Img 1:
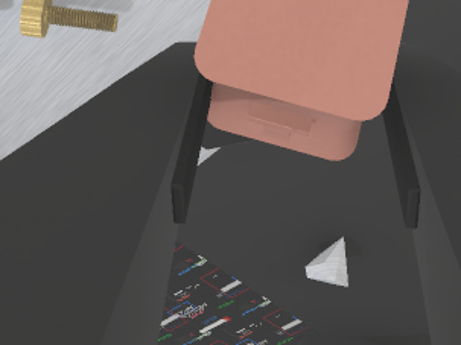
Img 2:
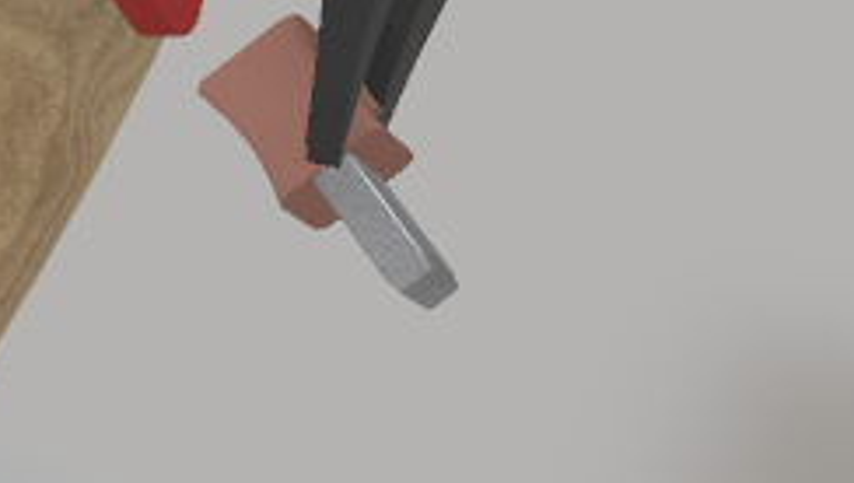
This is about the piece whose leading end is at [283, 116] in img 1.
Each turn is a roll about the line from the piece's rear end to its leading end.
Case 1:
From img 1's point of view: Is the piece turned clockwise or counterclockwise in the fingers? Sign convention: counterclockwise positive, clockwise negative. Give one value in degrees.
-14
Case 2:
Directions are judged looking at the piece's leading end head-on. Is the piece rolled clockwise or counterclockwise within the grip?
counterclockwise
